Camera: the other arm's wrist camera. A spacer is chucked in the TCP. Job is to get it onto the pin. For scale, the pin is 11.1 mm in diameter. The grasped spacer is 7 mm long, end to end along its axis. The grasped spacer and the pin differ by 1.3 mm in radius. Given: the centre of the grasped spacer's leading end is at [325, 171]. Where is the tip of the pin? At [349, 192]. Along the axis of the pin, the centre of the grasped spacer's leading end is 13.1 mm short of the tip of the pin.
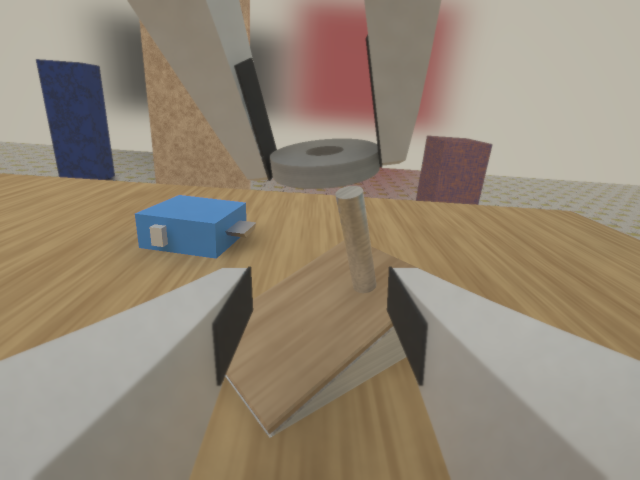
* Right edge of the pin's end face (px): [362, 189]
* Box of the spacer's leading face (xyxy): [273, 156, 379, 189]
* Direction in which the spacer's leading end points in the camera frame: [0.08, 0.88, 0.46]
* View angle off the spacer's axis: 73°
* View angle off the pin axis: 64°
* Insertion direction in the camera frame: [0.19, 0.82, 0.54]
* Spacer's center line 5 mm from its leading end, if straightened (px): [323, 158]
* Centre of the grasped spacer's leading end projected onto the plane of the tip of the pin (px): [332, 202]
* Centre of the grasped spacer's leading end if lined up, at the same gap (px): [343, 161]
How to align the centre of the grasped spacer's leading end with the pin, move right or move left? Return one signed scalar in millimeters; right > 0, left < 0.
+7
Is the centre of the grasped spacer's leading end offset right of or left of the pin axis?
Left
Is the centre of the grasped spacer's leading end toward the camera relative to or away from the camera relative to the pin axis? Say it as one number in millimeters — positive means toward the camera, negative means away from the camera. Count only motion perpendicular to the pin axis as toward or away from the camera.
+6
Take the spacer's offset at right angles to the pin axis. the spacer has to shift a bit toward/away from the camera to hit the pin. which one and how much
away, 6 mm
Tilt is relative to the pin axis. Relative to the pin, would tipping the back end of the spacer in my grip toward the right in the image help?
No
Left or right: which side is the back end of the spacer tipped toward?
Right
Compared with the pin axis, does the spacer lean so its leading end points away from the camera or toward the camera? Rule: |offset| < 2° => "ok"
Toward
